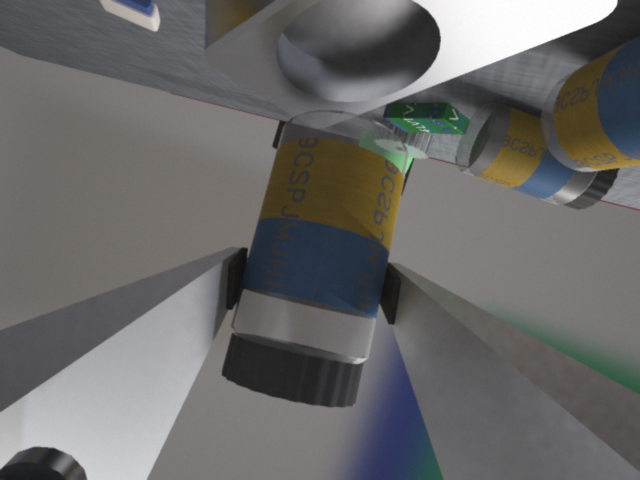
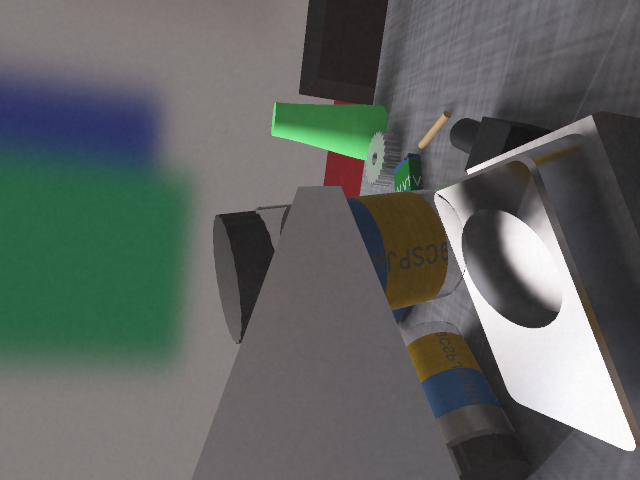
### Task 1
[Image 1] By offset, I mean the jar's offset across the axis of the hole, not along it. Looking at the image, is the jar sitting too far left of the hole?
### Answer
Yes

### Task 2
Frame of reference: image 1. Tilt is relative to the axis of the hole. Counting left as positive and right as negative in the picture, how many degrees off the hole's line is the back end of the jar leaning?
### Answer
14.8°

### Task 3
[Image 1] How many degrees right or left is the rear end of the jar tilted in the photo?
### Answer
14.8° left.

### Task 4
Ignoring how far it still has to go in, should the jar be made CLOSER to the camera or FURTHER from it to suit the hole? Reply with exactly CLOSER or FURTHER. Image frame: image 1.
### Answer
CLOSER

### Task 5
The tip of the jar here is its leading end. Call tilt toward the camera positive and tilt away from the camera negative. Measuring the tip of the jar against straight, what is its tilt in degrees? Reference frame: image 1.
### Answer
-1.8°

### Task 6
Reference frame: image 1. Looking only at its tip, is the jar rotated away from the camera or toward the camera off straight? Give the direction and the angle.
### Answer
Away from the camera, 1.8°

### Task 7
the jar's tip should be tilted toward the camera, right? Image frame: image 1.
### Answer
yes
